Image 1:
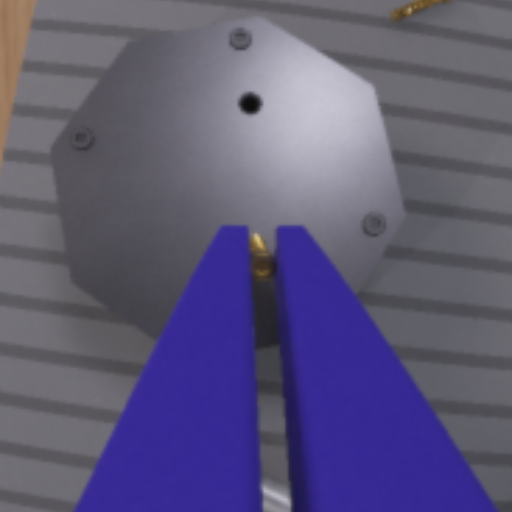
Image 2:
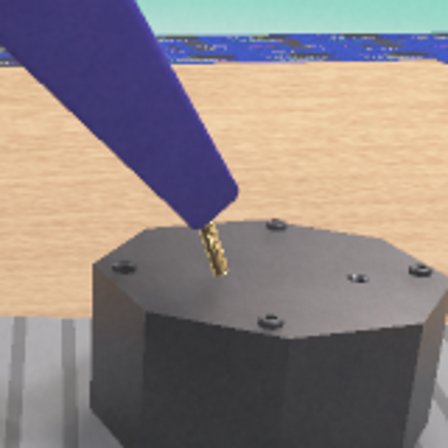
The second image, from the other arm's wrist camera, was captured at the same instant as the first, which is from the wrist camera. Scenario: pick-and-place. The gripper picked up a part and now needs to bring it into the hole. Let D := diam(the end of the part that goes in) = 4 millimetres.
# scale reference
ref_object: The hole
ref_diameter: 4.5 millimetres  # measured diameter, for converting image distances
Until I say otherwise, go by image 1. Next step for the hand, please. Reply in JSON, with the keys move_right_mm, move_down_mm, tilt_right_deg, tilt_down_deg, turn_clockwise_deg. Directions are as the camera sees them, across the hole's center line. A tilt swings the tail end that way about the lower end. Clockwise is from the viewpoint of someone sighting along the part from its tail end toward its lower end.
{"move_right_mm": -1.3, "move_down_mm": -36.3, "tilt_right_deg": -1, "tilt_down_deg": -21, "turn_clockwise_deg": 0}
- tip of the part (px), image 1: (257, 242)
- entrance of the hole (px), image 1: (250, 103)
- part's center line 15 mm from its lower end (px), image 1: (260, 258)
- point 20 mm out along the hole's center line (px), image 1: (253, 76)
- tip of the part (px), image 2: (220, 272)
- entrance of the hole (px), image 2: (357, 278)
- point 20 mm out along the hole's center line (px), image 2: (369, 198)
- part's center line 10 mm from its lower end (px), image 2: (209, 235)
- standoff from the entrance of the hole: 2.5 mm
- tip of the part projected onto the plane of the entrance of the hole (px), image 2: (220, 282)
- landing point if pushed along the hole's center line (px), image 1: (256, 244)
